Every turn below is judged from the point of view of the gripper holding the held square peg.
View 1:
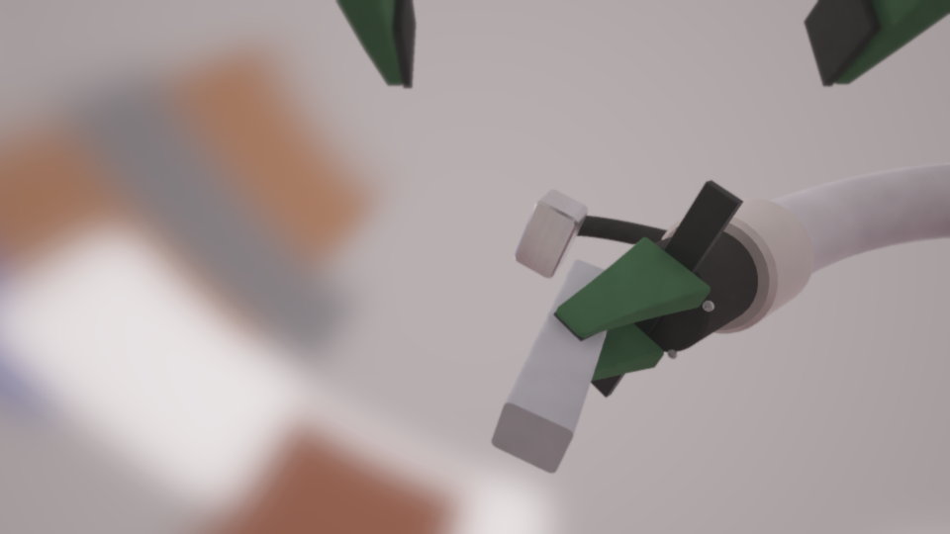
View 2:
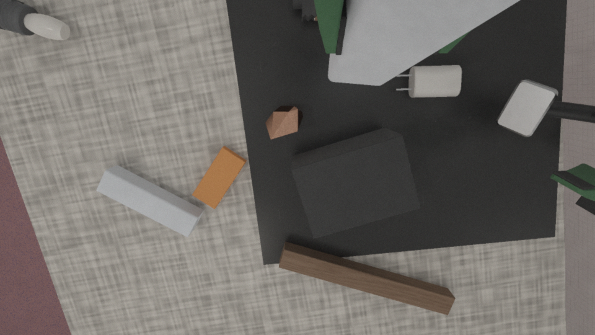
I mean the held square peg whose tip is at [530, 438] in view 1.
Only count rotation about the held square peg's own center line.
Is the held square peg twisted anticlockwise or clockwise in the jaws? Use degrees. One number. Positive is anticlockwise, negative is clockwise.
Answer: -5
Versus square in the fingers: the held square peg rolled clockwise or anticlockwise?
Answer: clockwise
